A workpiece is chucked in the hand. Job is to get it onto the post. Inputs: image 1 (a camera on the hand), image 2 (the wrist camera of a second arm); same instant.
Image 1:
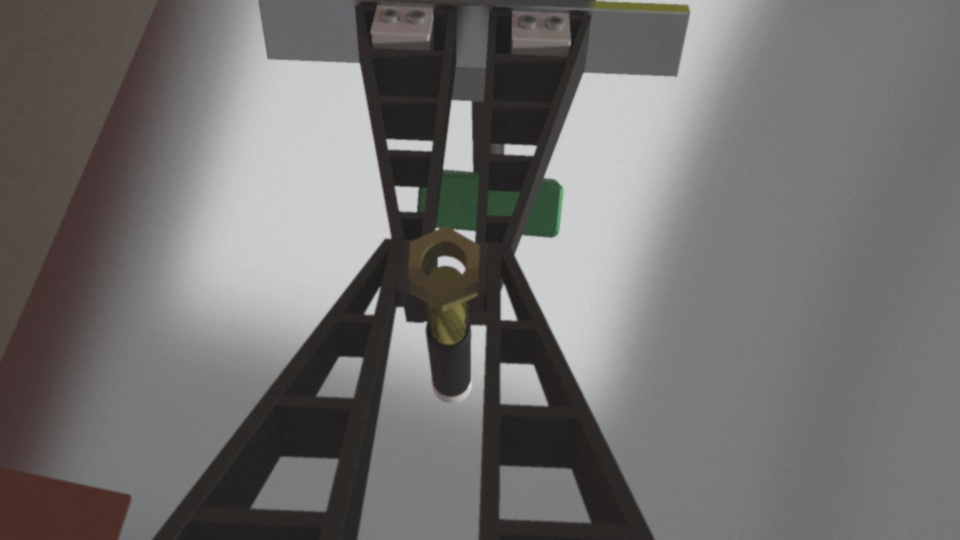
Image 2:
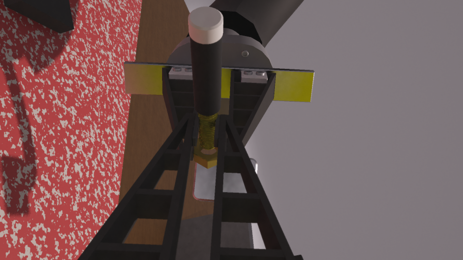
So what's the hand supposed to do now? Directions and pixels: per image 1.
It's lined up and straight, so push it straight on.
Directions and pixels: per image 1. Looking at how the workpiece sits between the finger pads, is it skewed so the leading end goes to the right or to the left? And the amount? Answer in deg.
0°
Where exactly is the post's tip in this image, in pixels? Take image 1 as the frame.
[445, 283]
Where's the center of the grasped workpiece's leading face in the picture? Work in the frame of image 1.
[444, 276]
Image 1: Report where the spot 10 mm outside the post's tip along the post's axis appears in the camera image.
[443, 262]
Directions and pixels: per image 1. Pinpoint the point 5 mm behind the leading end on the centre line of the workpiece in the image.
[444, 265]
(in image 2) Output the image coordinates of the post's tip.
[208, 142]
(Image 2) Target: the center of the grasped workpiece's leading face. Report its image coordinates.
[208, 146]
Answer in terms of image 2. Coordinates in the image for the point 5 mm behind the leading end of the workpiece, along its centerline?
[208, 152]
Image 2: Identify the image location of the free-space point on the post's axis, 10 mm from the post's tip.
[208, 154]
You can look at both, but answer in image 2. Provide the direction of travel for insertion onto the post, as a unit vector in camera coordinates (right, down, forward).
[0.03, -0.56, -0.82]
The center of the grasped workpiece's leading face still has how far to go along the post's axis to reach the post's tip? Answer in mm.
3.5 mm
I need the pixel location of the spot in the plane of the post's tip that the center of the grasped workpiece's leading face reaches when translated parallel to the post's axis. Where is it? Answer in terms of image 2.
[208, 142]
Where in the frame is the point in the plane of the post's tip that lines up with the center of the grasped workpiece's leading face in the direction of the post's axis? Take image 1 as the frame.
[445, 283]
